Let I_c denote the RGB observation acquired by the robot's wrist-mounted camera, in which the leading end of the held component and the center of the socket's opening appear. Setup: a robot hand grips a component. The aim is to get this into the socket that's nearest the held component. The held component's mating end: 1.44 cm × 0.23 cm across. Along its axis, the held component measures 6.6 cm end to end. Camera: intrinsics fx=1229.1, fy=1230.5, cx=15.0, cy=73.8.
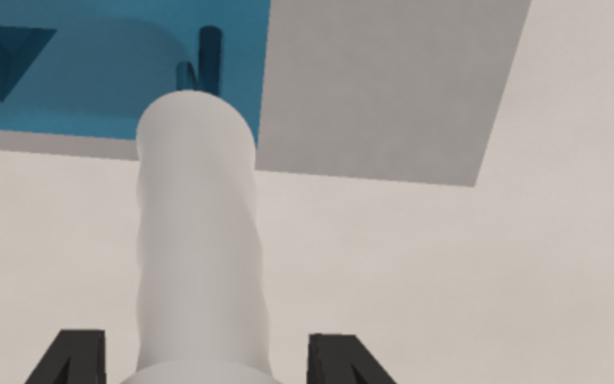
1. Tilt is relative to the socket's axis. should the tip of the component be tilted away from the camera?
no

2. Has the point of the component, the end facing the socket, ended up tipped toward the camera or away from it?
Away from it

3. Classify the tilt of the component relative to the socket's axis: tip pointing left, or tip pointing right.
left

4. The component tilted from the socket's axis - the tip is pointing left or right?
left

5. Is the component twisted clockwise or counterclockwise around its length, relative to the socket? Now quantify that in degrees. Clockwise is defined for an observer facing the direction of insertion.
14 degrees counterclockwise

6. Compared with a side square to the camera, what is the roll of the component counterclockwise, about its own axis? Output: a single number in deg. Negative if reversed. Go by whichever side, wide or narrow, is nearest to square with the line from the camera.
11
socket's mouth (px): [208, 66]
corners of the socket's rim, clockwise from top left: [198, 27], [221, 29], [218, 102], [196, 100]
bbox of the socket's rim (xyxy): [196, 27, 221, 102]
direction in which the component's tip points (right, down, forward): [0.08, -0.69, 0.72]
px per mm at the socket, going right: 7.2
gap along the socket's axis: 4 mm
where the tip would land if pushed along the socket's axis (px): [195, 73]
